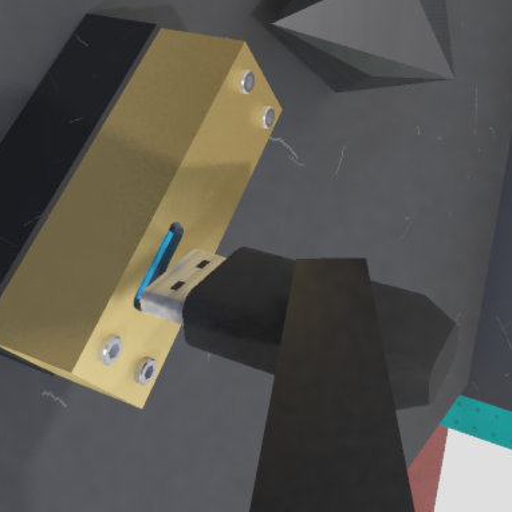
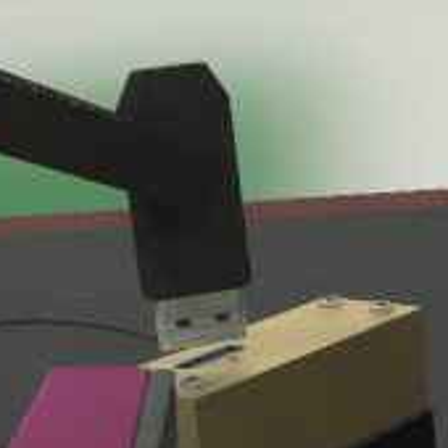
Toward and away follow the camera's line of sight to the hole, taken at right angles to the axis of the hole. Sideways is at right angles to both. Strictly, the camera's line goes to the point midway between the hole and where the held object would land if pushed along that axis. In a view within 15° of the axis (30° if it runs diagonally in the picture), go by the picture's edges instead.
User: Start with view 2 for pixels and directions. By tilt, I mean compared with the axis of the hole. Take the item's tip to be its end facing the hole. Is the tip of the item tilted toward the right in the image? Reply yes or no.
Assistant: yes

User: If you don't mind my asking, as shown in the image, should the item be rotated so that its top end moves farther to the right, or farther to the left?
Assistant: Its top end should move 1.6° farther to the right.

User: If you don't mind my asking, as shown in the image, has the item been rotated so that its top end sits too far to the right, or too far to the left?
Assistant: Its top end sits 1.6° too far to the left.

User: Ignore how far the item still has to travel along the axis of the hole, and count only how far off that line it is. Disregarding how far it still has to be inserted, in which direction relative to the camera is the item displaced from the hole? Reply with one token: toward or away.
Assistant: toward

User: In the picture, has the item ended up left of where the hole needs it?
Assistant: Yes

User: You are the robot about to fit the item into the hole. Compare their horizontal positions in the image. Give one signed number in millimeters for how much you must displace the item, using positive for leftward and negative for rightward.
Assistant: -1.0 mm
